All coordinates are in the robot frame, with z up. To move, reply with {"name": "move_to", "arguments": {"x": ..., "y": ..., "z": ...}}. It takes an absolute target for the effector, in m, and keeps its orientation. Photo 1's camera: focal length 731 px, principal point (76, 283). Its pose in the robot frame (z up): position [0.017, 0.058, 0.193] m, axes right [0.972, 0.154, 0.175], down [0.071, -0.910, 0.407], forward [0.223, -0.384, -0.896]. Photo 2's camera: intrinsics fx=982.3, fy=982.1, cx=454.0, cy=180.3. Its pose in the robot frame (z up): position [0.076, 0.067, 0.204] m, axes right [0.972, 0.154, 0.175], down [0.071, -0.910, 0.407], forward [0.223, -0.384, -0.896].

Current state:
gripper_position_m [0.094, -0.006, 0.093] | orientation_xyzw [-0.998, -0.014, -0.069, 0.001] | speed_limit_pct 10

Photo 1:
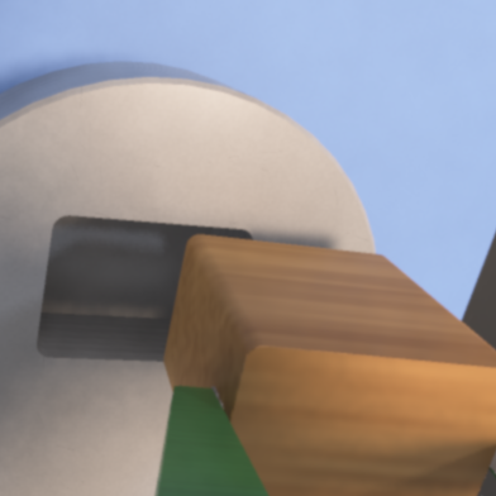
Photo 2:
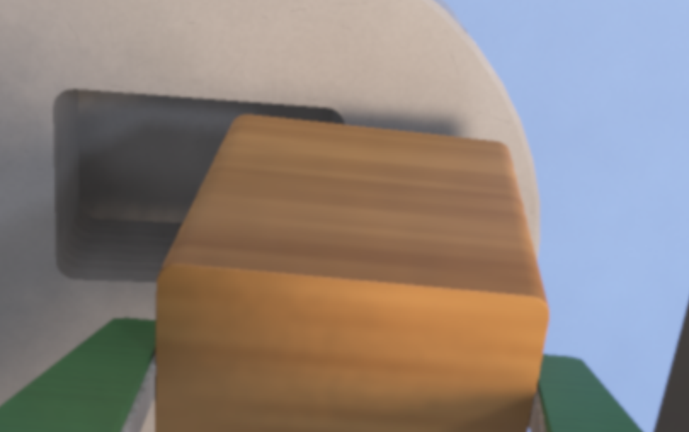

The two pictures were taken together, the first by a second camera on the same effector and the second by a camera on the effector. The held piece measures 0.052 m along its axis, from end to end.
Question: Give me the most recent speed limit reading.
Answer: 10%

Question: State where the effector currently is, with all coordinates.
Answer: [0.094, -0.006, 0.093]

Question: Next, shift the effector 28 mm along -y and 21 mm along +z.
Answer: {"name": "move_to", "arguments": {"x": 0.094, "y": -0.034, "z": 0.114}}
